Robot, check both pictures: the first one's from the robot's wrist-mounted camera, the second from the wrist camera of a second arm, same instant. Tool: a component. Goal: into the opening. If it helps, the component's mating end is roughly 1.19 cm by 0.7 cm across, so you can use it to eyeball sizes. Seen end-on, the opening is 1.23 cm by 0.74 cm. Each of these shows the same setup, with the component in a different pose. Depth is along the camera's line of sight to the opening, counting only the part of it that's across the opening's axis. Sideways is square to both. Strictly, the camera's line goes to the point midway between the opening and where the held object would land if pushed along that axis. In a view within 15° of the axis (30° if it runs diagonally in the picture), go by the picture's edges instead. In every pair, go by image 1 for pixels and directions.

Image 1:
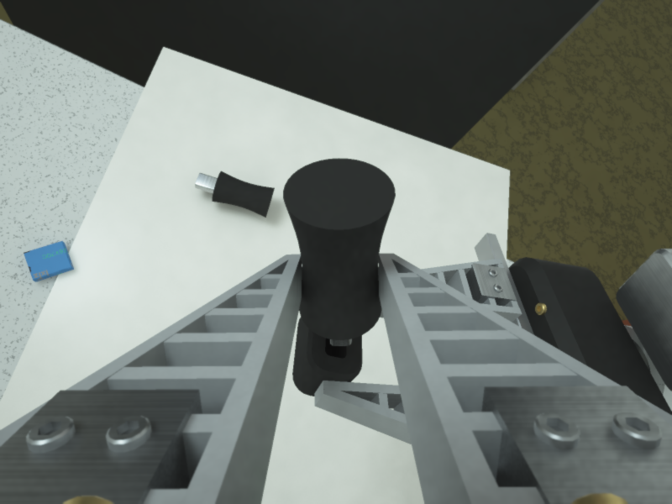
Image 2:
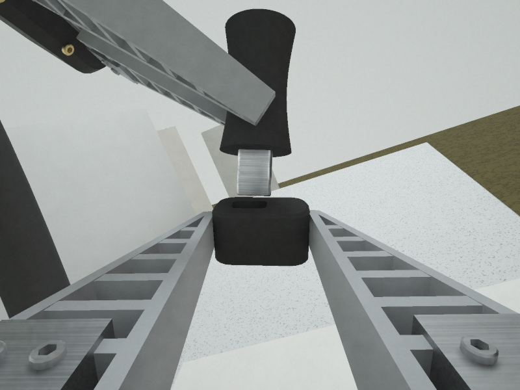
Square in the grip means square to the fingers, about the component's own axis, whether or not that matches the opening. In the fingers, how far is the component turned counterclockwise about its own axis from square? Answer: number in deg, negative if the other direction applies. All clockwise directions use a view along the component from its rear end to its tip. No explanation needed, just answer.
0
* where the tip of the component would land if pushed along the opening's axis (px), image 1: (337, 335)
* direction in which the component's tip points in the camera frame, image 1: [0.01, 0.68, 0.74]
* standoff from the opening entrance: 3.5 mm

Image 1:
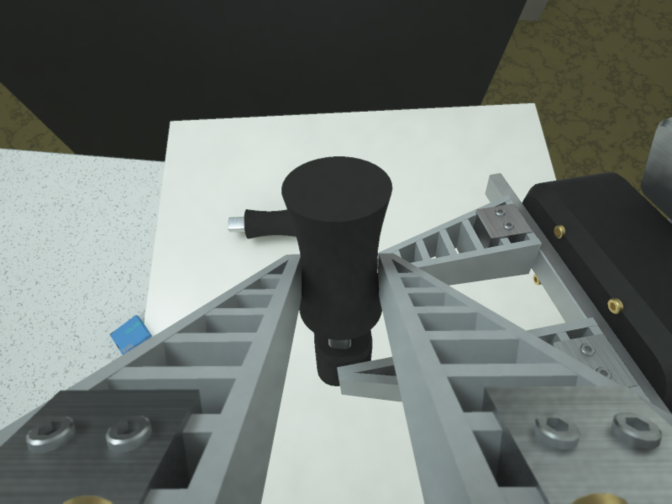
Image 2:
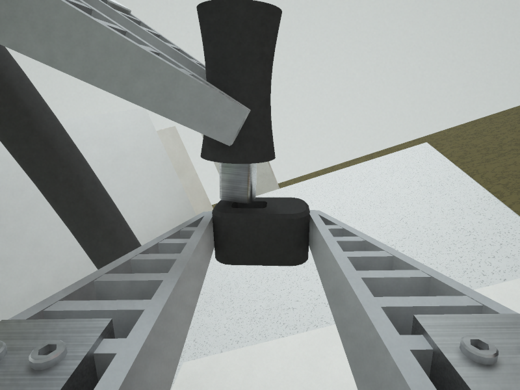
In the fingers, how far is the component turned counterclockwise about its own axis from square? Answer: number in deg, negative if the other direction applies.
-8
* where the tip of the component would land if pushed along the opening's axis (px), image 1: (341, 336)
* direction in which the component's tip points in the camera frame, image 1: [0.03, 0.71, 0.70]
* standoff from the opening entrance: 1.9 mm

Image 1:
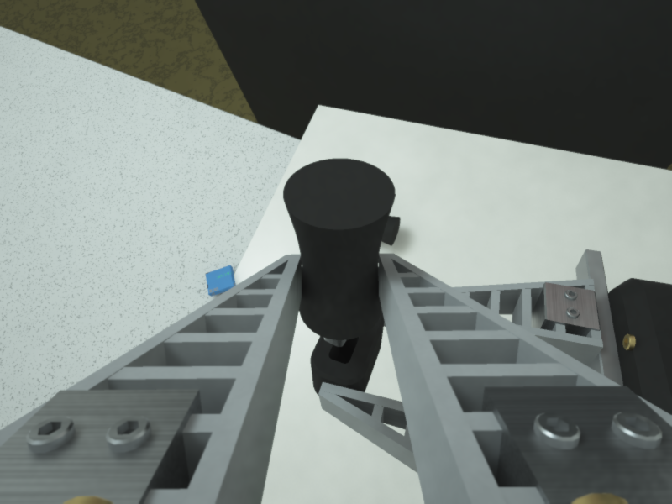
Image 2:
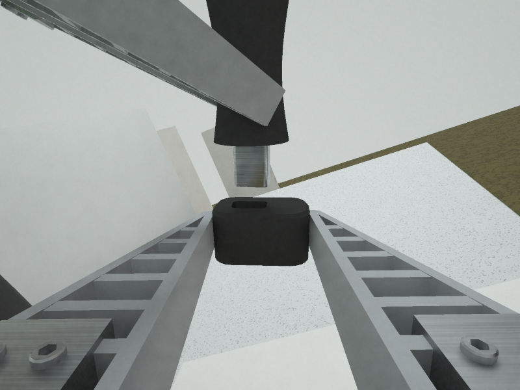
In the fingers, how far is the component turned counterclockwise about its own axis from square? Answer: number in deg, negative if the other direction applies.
-29
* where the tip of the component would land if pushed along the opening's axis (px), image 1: (340, 341)
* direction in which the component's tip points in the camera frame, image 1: [0.01, 0.68, 0.74]
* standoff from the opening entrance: 6.9 mm
